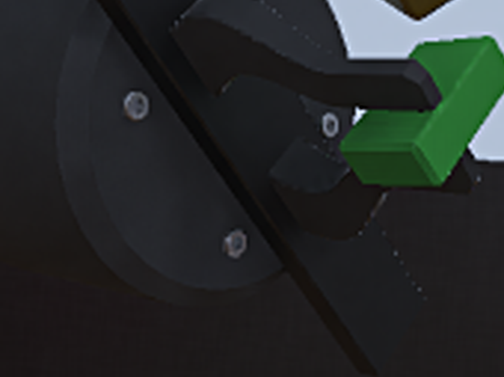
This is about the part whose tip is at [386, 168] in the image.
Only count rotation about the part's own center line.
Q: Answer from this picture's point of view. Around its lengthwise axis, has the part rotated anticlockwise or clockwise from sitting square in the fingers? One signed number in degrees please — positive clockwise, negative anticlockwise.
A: -5
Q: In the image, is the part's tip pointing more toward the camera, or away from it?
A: Toward
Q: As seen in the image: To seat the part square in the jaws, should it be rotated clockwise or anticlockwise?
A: Clockwise
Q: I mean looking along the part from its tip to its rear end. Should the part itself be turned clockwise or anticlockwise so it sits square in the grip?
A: Clockwise
